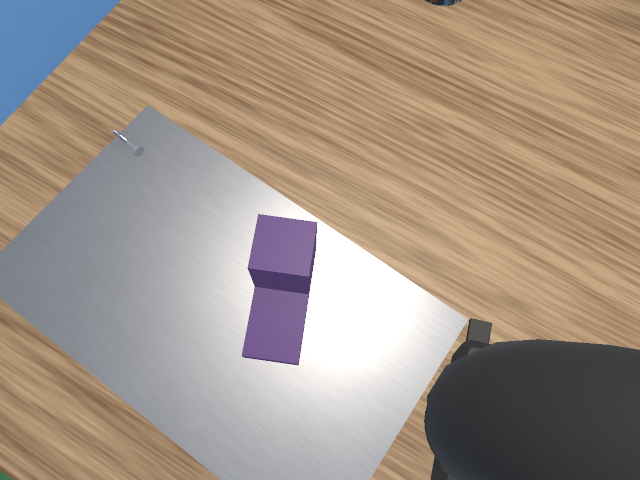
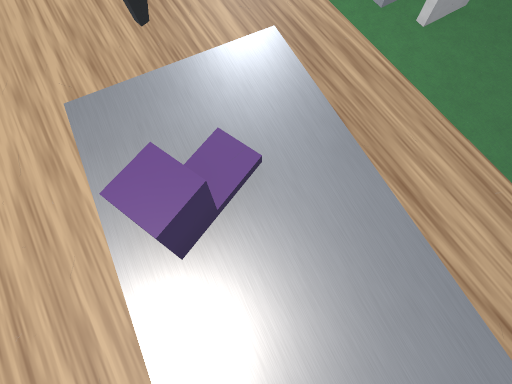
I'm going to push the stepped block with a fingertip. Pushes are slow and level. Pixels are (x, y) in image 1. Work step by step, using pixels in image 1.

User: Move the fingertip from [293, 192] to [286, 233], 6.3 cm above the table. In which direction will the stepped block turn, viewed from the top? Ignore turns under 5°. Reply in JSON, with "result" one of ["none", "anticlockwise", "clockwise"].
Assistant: Center of mass: [283, 270]
The line of the push goes through the center of mass.
That leaves almost no lever to turn it.
Answer: {"result": "none"}
